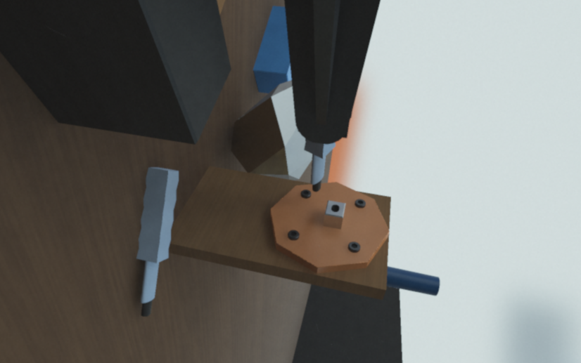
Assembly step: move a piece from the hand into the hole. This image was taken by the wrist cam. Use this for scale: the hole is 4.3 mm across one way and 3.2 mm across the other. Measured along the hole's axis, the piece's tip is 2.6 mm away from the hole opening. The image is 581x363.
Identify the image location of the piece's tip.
(316, 188)

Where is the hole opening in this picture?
(335, 208)

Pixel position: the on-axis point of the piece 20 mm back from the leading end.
(319, 152)

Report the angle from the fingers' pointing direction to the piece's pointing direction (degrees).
0°

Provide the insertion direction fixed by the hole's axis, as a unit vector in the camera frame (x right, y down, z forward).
[0.00, 0.72, 0.70]

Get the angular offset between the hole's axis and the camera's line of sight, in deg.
46°

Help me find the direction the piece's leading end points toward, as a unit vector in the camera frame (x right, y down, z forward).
[0.03, 0.65, 0.76]

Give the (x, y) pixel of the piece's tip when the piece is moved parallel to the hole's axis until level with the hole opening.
(316, 193)

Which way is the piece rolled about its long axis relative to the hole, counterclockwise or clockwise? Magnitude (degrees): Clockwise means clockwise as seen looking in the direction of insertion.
Unclear from this view: somewhere between 36° clockwise and 2° clockwise. I'd look again from closer, or from another side.

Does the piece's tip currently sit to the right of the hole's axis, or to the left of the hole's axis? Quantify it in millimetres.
Left, 8.6 mm

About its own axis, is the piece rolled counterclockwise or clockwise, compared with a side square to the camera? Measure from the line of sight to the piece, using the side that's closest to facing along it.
Clockwise

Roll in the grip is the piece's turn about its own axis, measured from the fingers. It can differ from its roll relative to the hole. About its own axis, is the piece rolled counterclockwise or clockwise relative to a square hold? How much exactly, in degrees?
Can't tell exactly from this view: probably between 41° clockwise and 7° clockwise. I'd look again from closer, or from another side.

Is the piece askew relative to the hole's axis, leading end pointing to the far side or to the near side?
Far side

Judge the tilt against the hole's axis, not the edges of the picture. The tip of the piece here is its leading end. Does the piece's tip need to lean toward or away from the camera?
It needs to lean toward the camera.

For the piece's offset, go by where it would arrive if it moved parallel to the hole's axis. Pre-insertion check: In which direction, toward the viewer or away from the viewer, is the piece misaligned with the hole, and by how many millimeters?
Away from the viewer, 7.5 mm

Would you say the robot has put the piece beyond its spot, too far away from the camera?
Yes
